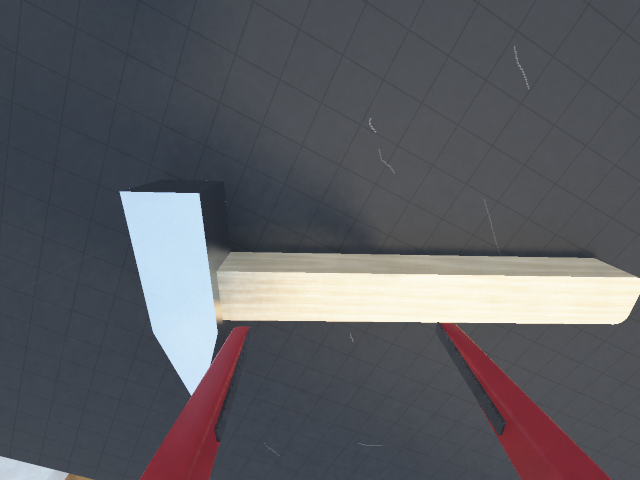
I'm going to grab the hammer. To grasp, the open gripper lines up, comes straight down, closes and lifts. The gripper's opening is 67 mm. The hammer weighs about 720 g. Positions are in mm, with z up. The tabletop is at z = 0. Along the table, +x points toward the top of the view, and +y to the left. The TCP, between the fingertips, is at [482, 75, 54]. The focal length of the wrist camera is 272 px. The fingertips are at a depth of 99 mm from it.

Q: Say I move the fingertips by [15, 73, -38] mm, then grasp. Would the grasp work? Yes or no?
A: Yes

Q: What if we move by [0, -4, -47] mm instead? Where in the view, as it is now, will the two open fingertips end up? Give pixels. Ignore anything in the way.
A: [278, 270] and [405, 268]

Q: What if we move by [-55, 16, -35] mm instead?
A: [245, 369] and [365, 366]

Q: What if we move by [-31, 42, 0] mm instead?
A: [154, 394] and [320, 391]

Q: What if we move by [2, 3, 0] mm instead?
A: [243, 326] and [427, 322]
